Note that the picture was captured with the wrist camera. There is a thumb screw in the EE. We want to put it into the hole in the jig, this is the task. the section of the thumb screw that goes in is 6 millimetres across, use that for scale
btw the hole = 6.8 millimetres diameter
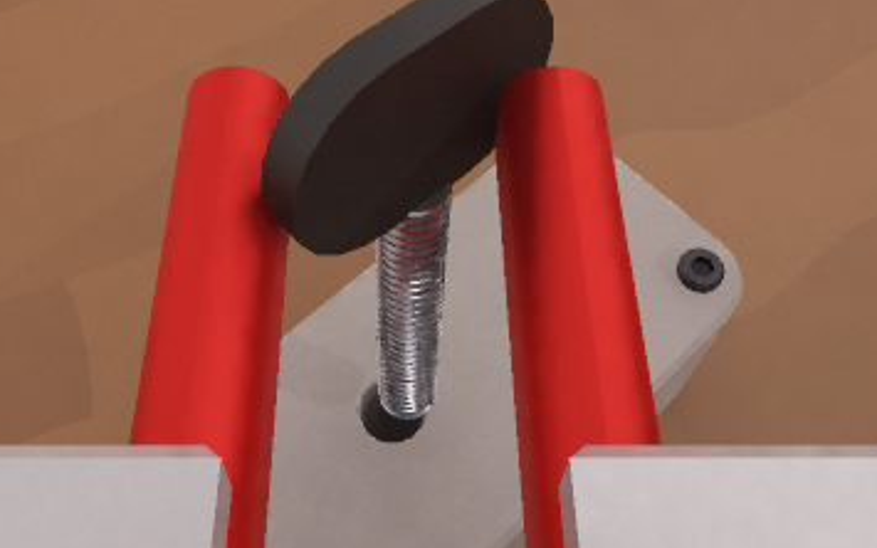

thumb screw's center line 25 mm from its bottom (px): (411, 253)
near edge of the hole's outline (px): (391, 442)
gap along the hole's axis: 4.2 mm
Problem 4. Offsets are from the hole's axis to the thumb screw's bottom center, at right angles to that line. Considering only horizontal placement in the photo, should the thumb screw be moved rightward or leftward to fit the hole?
It should be moved leftward.
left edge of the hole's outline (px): (359, 409)
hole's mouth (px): (392, 409)
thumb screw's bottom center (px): (407, 393)
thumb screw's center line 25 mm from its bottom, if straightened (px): (410, 285)
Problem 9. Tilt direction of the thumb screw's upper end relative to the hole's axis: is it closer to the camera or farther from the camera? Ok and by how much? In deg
6.9° farther
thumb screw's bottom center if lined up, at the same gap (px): (392, 395)
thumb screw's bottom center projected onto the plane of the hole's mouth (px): (406, 406)
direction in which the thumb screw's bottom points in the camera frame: [0.00, 0.66, 0.75]
